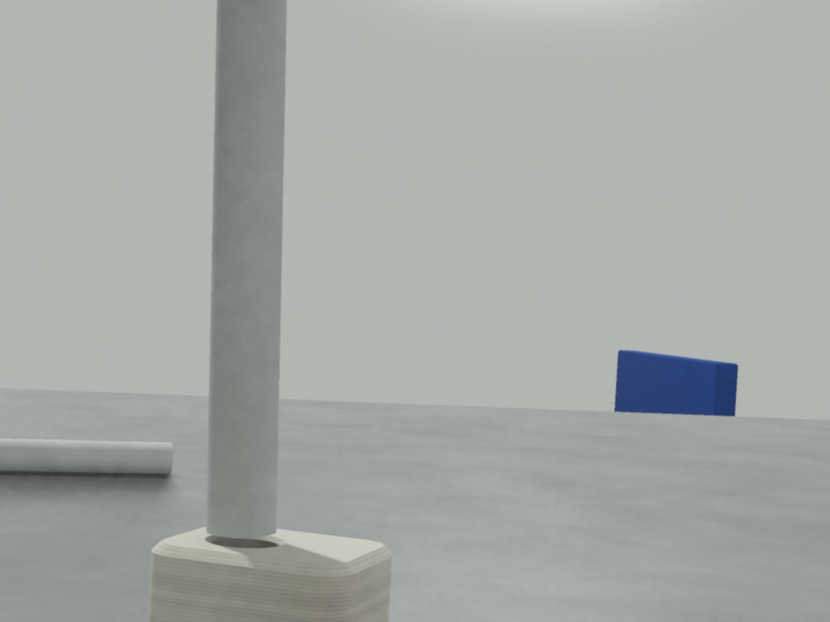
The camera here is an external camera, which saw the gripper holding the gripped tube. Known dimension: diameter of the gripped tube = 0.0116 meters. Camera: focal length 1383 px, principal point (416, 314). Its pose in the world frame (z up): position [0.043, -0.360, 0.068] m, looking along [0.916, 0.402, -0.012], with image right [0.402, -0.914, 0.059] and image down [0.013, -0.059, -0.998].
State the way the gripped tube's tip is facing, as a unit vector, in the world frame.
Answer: [0.00, -0.04, -1.00]

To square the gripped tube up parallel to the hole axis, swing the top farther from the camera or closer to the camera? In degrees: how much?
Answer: closer, 1.1°

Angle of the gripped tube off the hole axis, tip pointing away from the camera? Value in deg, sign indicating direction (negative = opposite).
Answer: -1.1
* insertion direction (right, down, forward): [-0.06, 1.00, 0.01]
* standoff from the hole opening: 1.5 mm
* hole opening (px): (245, 540)
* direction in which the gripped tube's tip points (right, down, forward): [-0.02, 1.00, 0.00]
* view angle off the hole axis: 79.7°
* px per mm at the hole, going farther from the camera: 1.1

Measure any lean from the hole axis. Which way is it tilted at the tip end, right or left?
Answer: right

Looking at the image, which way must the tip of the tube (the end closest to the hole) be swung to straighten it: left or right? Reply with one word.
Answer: left
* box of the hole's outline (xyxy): [209, 534, 280, 547]

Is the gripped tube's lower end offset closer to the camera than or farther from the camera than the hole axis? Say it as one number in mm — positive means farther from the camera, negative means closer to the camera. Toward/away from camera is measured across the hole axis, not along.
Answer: -0.2
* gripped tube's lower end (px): (241, 531)
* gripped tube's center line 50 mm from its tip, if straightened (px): (258, 230)

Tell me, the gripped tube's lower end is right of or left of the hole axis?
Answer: left

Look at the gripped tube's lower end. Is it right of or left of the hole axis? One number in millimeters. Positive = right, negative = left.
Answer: -0.7

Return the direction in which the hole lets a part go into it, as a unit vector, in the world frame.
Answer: [0.00, 0.00, -1.00]
